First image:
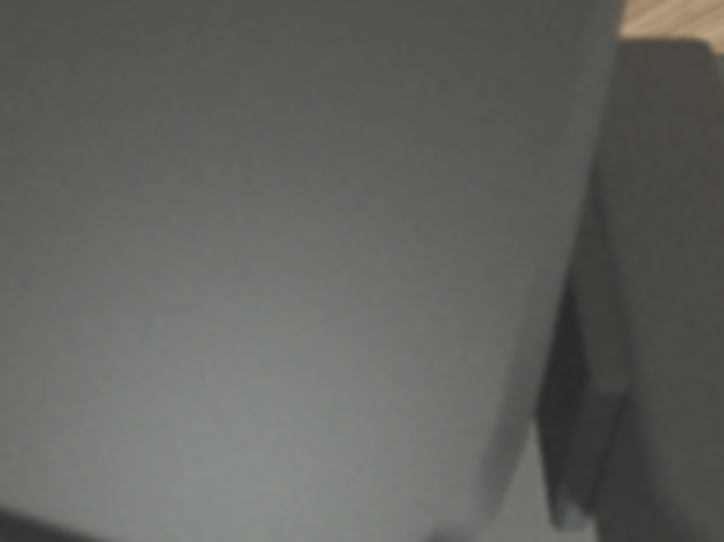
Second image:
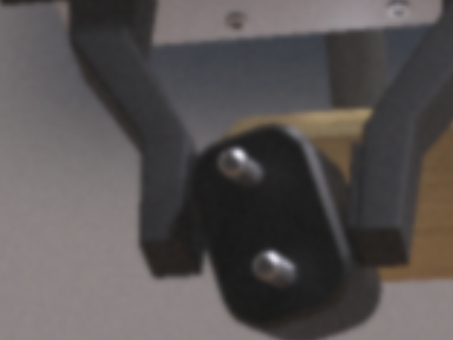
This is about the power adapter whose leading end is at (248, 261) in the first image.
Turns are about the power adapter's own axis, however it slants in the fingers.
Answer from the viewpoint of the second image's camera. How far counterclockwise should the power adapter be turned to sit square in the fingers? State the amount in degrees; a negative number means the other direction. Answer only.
-17
